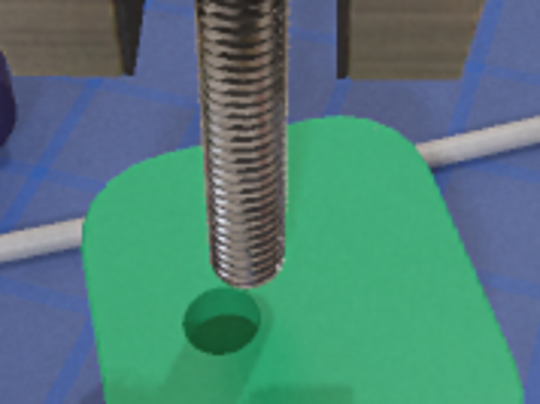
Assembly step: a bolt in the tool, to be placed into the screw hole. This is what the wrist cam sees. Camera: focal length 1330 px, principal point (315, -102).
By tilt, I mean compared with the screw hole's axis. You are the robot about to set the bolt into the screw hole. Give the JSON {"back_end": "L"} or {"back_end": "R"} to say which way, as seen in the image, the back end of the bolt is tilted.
{"back_end": "R"}
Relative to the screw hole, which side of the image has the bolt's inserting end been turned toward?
Left
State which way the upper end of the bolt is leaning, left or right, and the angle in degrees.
Right, 3 degrees
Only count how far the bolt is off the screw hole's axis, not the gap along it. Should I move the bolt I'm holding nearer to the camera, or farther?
I should move it nearer.
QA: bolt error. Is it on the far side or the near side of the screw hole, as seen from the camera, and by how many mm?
Far side, 1 mm
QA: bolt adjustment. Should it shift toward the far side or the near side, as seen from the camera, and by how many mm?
Near side, 1 mm
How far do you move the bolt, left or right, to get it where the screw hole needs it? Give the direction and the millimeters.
4 mm left
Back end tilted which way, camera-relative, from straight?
Toward the camera.
